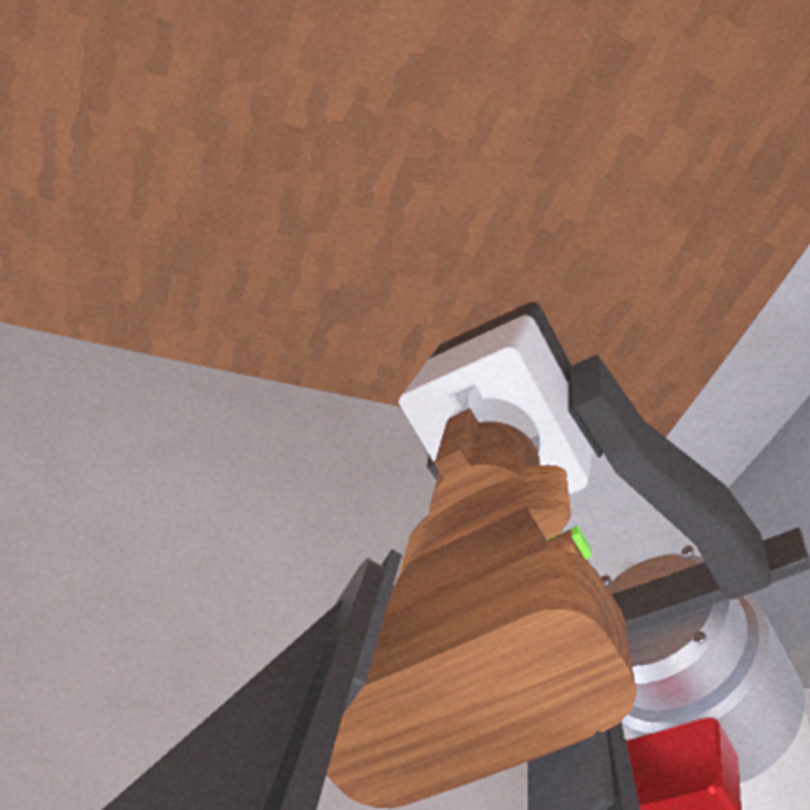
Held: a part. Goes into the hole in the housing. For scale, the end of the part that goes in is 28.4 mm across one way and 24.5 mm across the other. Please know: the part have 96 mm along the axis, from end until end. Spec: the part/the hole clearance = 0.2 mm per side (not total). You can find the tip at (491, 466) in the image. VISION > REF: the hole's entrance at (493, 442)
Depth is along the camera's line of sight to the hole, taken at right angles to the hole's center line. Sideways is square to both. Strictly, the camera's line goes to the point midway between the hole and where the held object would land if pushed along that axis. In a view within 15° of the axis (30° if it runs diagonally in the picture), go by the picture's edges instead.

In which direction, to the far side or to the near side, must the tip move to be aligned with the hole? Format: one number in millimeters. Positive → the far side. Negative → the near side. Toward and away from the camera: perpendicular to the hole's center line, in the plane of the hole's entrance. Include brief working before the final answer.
Tip at (491, 466), hole at (493, 442)
Gap along the axis ≈ 14.6 mm
Pushed straight in, it lands at (502, 439)
Its miss has a component of 6.2 px to the near side
Scale that way ≈ 3.35 px/mm
Offset = 6.2 / 3.35 = 1.9 mm
=> 1.9
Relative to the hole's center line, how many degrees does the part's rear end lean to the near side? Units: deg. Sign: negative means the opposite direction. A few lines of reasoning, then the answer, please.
Tip at (491, 466)
50 mm back along its center line: (479, 566)
If it were straight, that would be at (443, 585)
The difference has a component of 28.4 px to the near side
At about 4.03 px/mm, that's 28.4 / 4.03 = 7.0 mm
Its rear end leans asin(7.0 / 50) = 8° that way, so its tip points to the far side
=> 8
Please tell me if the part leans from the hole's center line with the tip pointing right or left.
left
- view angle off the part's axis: 23 degrees
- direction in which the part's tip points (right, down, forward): [-0.01, -0.29, 0.96]
